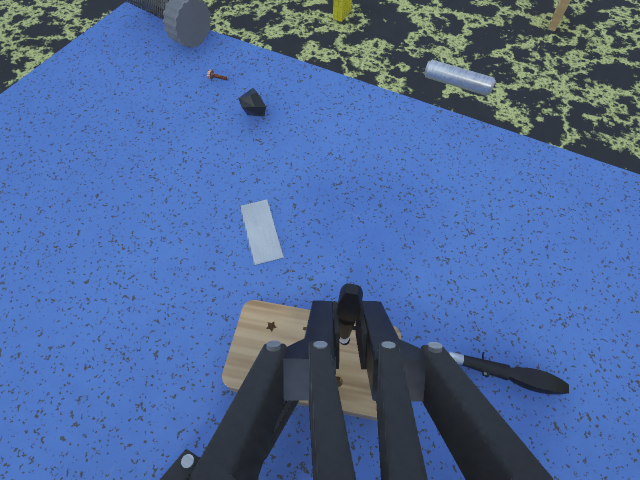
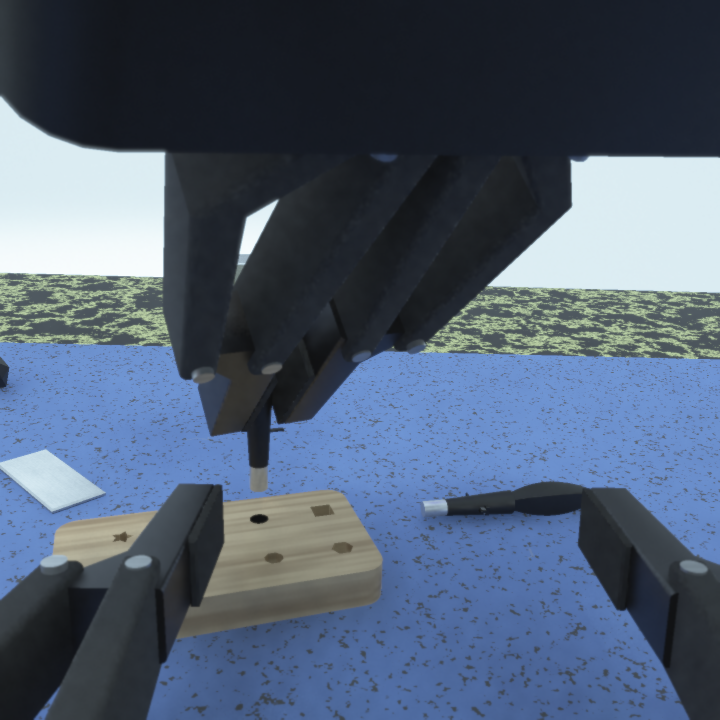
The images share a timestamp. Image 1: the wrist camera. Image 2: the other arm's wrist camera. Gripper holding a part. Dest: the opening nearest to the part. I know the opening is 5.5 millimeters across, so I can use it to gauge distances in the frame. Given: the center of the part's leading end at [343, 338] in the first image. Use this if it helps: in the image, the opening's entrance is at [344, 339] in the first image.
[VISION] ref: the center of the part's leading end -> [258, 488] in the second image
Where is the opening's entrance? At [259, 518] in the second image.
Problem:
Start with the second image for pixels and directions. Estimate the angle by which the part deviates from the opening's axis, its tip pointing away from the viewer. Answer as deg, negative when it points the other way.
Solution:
0
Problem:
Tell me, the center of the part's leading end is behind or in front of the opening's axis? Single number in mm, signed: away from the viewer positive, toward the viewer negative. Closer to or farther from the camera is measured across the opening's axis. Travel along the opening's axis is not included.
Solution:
-2.9
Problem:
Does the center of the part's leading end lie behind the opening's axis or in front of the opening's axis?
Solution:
In front
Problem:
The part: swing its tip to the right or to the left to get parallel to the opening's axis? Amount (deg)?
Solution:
0°
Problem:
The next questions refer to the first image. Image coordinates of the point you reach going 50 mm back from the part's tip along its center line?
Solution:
[350, 298]
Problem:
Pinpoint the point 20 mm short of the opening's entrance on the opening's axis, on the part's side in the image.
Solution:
[346, 327]
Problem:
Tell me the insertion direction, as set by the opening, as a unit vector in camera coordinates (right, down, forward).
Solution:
[-0.01, 0.52, 0.86]
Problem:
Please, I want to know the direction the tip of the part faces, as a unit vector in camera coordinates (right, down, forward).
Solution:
[-0.01, 0.52, 0.86]
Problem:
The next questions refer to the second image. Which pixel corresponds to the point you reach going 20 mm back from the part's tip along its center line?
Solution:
[258, 423]
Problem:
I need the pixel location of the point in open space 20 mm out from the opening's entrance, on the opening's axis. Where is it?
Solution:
[258, 457]
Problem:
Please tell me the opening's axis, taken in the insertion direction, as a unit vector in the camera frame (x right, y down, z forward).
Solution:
[-0.04, 0.95, 0.32]
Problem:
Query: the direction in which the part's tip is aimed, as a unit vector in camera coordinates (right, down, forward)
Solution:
[-0.04, 0.95, 0.32]
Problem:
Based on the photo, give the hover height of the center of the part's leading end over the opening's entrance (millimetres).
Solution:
11.7 mm
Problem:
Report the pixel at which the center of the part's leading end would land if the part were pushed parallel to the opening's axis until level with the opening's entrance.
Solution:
[259, 524]
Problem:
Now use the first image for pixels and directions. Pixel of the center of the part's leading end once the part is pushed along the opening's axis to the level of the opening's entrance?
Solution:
[342, 345]
